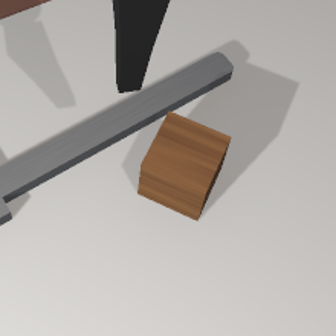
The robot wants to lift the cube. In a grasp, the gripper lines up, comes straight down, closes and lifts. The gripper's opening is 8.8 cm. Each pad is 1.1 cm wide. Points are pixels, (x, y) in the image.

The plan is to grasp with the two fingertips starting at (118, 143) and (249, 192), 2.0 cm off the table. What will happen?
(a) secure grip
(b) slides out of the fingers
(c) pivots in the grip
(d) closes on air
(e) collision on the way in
a
